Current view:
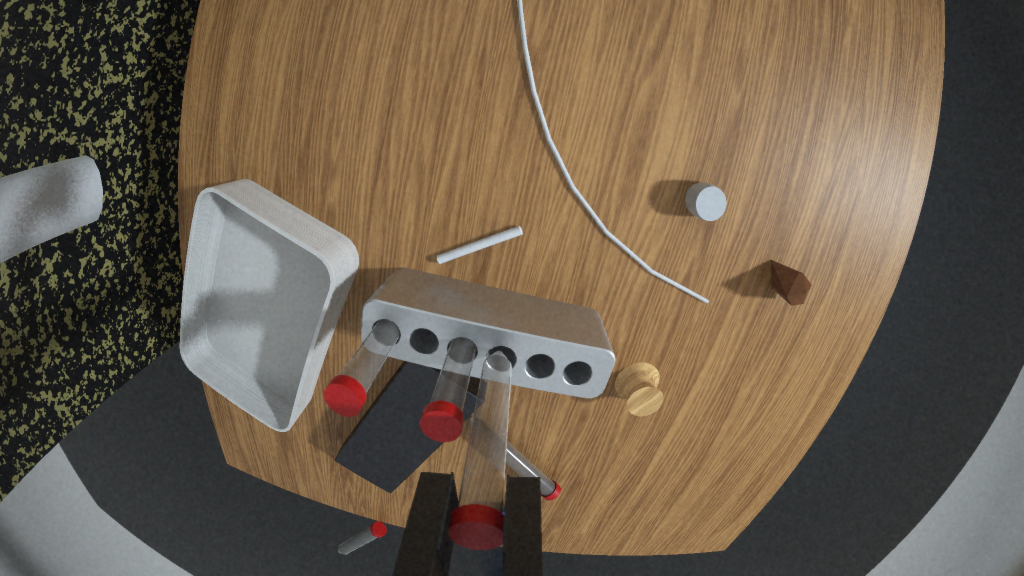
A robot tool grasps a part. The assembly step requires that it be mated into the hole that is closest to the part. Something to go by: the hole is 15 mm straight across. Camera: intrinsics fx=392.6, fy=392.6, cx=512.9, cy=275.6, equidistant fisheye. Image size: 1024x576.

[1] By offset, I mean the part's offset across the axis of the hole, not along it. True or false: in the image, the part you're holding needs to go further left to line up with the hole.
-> False
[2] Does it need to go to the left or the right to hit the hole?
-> right
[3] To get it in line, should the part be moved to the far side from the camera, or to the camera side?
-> To the far side from the camera, 4.2 mm.
